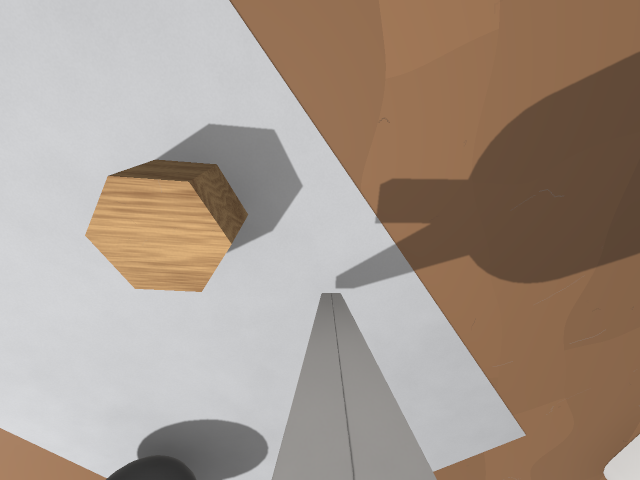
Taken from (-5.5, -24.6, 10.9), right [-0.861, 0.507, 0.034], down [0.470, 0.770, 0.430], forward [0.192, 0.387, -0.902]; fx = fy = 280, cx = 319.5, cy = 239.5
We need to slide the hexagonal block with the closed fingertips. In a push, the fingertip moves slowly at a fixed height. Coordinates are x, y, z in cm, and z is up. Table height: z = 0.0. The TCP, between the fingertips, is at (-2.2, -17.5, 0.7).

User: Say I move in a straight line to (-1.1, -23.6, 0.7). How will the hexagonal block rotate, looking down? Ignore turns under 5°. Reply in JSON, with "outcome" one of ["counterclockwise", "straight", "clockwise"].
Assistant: {"outcome": "counterclockwise"}

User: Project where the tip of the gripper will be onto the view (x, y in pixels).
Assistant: (223, 198)
